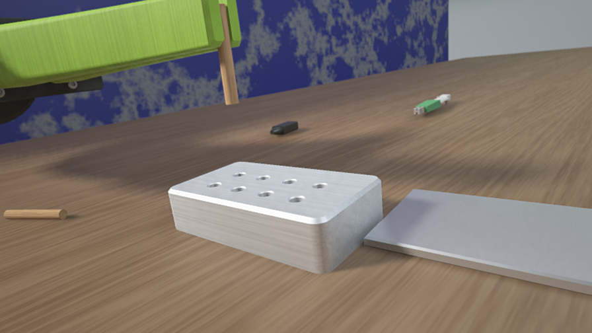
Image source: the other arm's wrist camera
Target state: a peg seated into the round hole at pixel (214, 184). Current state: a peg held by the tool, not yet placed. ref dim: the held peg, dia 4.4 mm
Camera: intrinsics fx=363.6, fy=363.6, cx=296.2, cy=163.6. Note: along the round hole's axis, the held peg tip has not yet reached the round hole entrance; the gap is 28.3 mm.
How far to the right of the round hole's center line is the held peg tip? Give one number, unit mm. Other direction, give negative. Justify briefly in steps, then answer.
Tip at [232, 103], round hole at [214, 184]
Gap along the axis ≈ 28.3 mm
Pushed straight in, it lands at [244, 180]
Its miss has a component of 30.5 px right
Scale that way ≈ 2.79 px/mm
Offset = 30.5 / 2.79 = 10.9 mm
Final answer: 10.9
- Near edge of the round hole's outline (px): [214, 186]
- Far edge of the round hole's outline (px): [214, 183]
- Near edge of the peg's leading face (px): [232, 104]
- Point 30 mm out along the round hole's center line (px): [199, 102]
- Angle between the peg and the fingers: 91 degrees
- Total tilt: 1 degree
